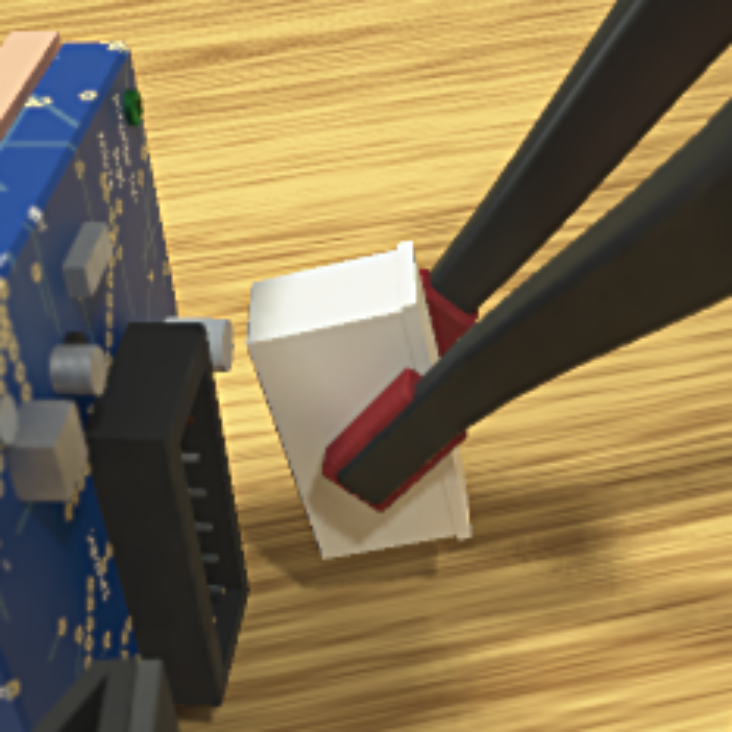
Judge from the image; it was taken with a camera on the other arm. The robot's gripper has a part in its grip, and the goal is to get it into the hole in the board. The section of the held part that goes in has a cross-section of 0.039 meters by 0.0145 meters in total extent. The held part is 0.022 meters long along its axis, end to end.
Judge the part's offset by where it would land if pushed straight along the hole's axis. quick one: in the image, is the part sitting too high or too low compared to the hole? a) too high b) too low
a

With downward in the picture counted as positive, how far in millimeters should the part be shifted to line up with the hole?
+14 mm

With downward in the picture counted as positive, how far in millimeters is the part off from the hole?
-14 mm

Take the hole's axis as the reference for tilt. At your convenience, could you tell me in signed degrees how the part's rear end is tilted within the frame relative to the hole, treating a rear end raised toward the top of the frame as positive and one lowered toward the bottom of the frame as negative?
+13°

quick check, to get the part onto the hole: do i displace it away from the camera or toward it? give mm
toward the camera, 17 mm

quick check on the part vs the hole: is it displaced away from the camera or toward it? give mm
away from the camera, 17 mm
